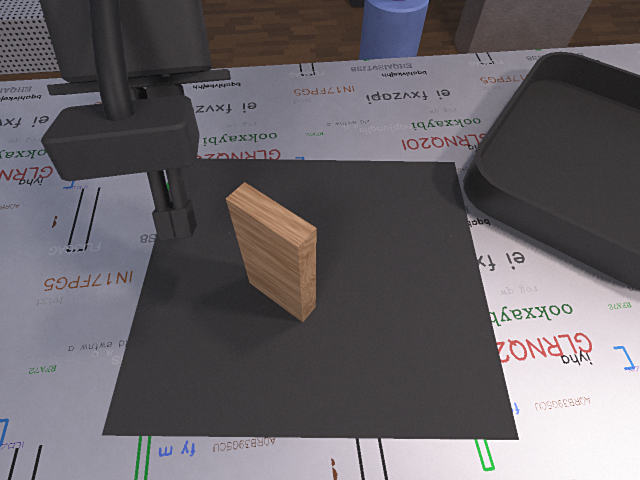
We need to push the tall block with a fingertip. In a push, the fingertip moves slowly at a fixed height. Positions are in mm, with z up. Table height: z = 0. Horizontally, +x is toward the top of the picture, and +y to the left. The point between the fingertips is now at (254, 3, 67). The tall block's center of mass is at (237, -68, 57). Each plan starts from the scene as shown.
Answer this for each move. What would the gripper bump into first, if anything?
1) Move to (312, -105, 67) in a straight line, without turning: Nothing
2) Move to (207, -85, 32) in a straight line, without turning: The tall block
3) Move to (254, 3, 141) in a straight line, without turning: Nothing
